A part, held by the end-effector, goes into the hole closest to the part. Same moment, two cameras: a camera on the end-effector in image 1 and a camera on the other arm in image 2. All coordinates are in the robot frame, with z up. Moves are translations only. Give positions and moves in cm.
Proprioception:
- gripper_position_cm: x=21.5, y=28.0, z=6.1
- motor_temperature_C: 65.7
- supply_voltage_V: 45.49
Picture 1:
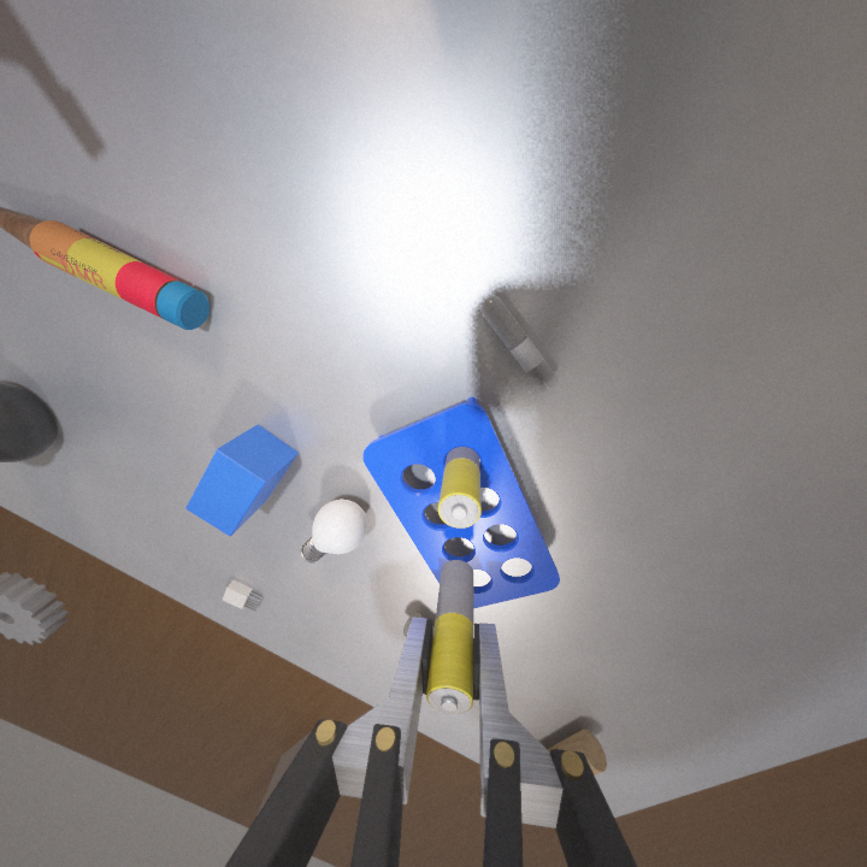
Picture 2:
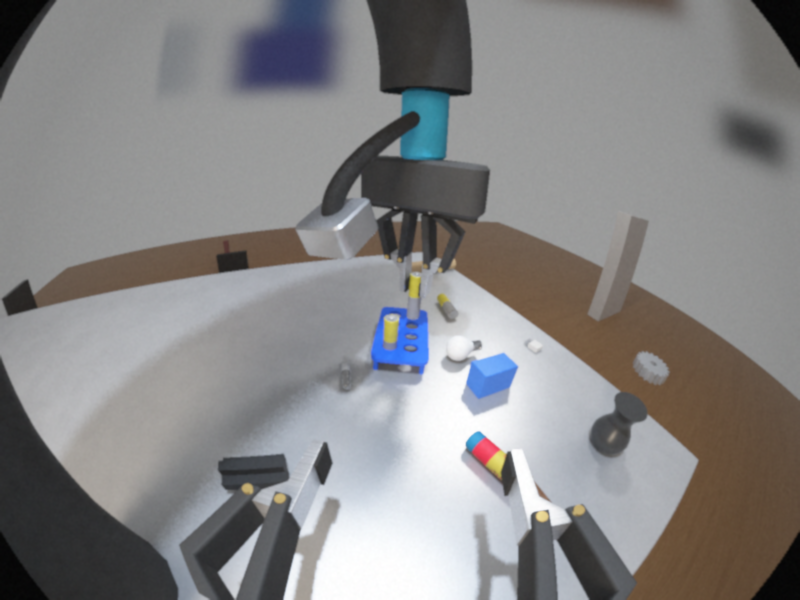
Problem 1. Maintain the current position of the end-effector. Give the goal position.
x=21.5, y=28.0, z=6.1
